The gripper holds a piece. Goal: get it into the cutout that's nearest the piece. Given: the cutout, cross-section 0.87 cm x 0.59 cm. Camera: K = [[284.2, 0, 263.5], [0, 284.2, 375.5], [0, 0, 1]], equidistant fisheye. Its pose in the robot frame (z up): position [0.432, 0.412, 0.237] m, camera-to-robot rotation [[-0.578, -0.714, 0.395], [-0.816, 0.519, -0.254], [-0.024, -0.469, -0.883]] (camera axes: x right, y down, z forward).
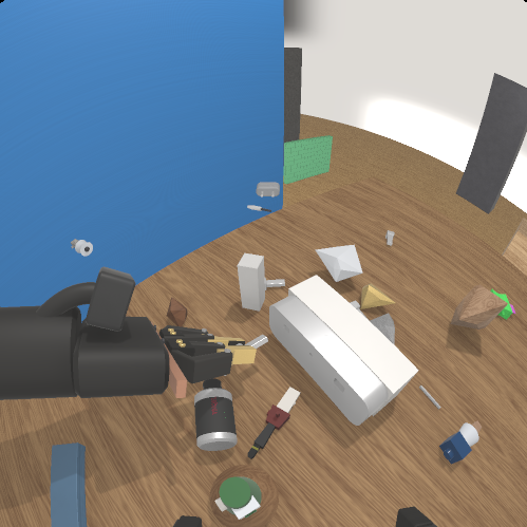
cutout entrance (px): (286, 328)
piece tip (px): (265, 337)
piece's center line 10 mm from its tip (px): (256, 343)
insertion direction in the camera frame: [0.82, -0.52, 0.25]
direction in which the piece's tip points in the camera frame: [0.82, -0.52, 0.25]
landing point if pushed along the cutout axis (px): (283, 327)

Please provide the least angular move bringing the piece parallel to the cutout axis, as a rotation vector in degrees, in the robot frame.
[0, 0, 0]

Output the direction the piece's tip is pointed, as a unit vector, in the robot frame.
[0.00, -1.00, 0.00]

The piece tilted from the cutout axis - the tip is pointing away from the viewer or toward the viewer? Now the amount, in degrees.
Hard to tell from this view: somewhere between 8° toward and 23° away. I'd look again from closer, or from another side.

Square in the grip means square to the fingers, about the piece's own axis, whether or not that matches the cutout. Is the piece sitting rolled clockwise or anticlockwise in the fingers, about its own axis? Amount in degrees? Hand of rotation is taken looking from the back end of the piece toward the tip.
Unclear from this view: probably between 24° clockwise and 30° anticlockwise. I'd look again from closer, or from another side.

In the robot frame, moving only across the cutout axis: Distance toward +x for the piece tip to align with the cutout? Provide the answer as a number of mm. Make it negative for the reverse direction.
-4

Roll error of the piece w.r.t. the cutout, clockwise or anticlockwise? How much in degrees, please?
Unclear from this view: somewhere between 6° clockwise and 49° anticlockwise. A closer look or another angle would help.

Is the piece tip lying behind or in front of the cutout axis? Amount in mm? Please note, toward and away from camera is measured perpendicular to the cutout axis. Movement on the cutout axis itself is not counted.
Can't tell exactly from this view: somewhere between 1 mm in front and 10 mm behind. I'd look again from closer, or from another side.

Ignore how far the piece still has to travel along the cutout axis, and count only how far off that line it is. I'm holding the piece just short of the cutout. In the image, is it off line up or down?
up

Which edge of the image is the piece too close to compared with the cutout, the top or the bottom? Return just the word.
top
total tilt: 0°
